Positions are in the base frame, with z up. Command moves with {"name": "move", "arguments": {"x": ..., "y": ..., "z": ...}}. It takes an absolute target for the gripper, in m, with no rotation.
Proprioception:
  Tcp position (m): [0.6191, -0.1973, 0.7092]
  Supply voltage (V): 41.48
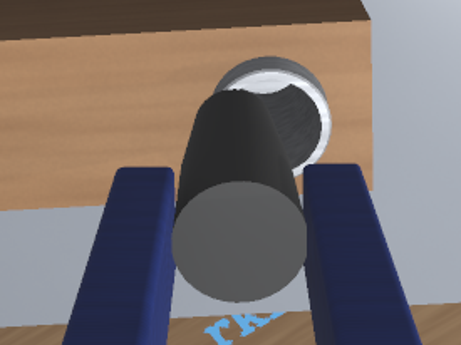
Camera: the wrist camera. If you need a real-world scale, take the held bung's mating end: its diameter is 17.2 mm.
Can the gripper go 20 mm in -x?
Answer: {"name": "move", "arguments": {"x": 0.5991, "y": -0.1973, "z": 0.7092}}
